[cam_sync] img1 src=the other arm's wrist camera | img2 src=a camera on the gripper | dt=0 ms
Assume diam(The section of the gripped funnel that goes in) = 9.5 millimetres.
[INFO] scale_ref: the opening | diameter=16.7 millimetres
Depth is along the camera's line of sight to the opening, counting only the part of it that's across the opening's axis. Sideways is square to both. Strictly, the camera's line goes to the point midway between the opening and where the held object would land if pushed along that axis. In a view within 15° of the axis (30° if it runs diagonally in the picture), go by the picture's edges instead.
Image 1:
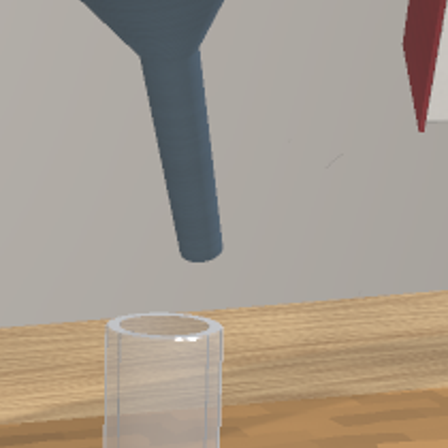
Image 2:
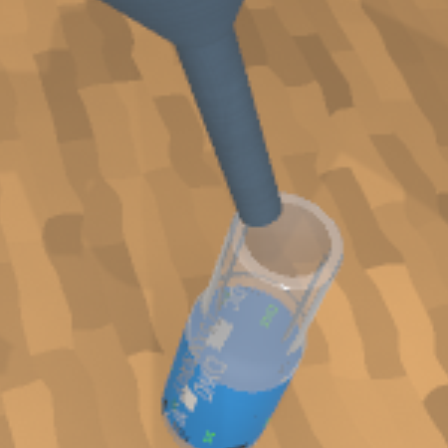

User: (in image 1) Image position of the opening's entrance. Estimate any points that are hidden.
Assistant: (164, 325)

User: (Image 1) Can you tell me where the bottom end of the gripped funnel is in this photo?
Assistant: (201, 249)

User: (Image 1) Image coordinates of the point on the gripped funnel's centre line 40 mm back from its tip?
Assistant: (167, 40)

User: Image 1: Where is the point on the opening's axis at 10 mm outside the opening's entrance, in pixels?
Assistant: (165, 271)

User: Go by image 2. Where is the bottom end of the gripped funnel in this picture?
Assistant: (260, 211)

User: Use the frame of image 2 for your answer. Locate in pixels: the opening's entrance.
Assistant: (287, 238)

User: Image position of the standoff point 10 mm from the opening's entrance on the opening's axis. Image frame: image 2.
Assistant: (301, 207)

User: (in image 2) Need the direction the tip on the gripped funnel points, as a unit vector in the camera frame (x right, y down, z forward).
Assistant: [0.29, 0.75, 0.59]

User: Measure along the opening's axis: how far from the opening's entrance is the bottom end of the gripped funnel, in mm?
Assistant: 16 mm

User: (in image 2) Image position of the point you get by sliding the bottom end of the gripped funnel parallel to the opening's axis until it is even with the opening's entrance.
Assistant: (241, 260)

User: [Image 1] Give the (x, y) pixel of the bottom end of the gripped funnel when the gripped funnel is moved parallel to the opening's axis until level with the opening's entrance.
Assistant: (199, 336)

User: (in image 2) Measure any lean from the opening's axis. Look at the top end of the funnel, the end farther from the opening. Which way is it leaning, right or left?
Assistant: Left

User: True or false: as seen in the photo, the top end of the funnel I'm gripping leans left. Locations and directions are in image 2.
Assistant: True

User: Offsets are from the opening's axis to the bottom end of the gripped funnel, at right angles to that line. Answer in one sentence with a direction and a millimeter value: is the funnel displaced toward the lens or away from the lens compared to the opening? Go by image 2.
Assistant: It is displaced 9 mm toward the lens.

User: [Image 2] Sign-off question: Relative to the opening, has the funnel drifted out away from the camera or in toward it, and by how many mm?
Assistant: In toward the camera, 9 mm

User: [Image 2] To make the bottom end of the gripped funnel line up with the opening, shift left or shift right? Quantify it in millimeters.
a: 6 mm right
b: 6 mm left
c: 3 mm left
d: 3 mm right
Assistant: a

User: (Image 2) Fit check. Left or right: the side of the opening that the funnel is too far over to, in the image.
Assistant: Left

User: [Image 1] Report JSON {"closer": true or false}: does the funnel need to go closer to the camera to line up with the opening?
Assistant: {"closer": false}
